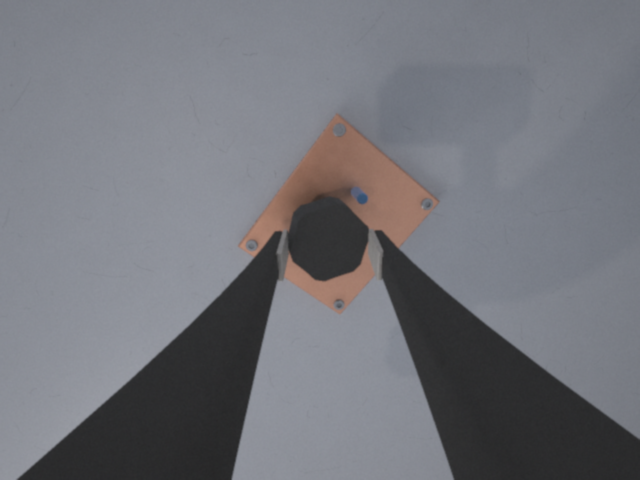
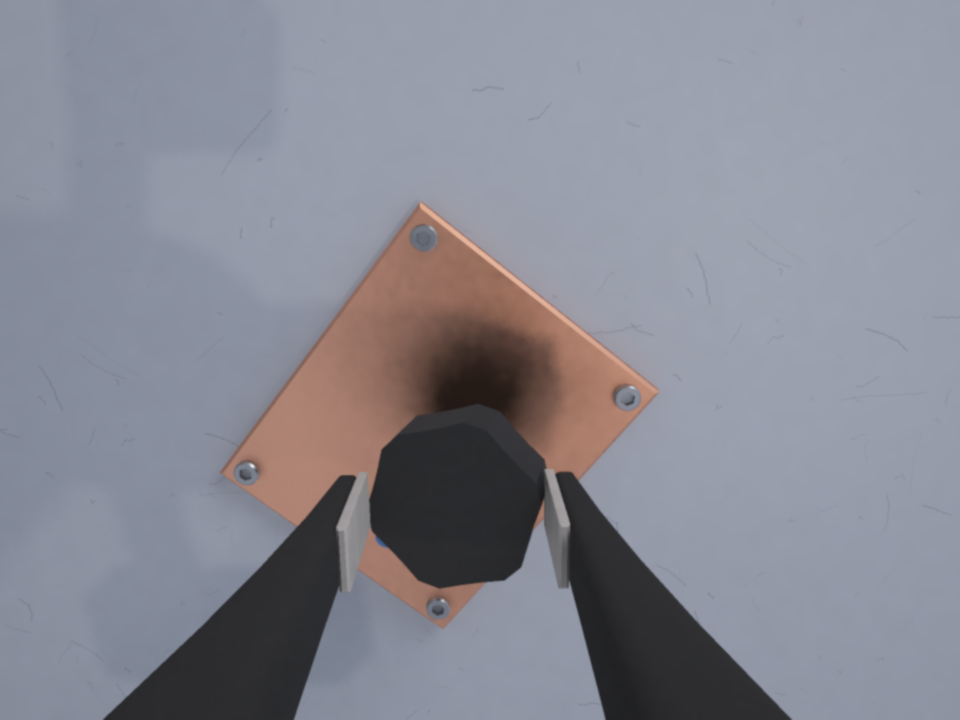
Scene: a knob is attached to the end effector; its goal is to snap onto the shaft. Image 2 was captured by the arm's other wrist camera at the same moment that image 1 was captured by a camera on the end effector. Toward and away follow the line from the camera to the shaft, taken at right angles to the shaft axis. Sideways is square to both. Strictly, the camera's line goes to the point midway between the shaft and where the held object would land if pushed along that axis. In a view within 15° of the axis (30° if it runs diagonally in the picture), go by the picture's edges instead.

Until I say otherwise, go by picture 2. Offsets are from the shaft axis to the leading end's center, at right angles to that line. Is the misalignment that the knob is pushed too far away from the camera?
No

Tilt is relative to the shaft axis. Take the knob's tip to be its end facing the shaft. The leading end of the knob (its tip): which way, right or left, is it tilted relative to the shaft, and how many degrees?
Right, 10°

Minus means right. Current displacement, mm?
-13.7 mm

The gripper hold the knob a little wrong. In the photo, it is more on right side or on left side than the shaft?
Right side
